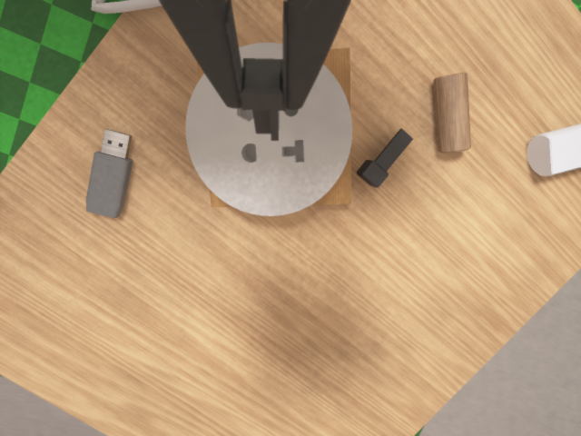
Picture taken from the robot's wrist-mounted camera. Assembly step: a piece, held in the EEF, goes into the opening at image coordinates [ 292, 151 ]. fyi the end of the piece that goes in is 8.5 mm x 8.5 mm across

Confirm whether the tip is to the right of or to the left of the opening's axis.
left

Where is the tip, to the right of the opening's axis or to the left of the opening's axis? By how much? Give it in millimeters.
6 mm left

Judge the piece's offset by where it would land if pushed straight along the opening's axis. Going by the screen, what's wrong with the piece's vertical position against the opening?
It's high

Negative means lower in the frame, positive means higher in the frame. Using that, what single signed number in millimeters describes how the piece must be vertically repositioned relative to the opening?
-9 mm

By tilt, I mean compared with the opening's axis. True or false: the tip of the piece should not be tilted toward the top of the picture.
False

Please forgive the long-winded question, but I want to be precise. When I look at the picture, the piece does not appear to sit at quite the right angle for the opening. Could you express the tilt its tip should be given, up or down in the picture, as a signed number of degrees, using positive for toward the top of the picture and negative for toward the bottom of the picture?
+29°
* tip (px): (267, 130)
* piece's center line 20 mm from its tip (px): (264, 99)
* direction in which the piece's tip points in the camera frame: [-0.02, 0.27, 0.96]

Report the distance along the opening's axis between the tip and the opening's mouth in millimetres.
Can't tell exactly from nearly end-on: roughly 15 to 33 mm. A look from the side would settle it.
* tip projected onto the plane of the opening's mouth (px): (278, 129)
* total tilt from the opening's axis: 30°
